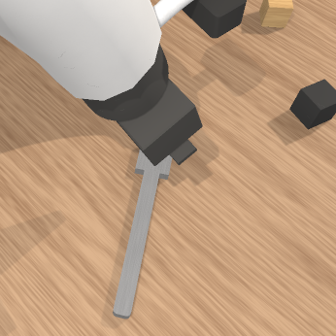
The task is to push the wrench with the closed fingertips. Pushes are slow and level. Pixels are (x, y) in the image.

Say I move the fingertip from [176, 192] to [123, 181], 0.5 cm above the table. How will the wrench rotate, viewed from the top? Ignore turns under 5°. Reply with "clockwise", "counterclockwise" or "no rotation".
counterclockwise
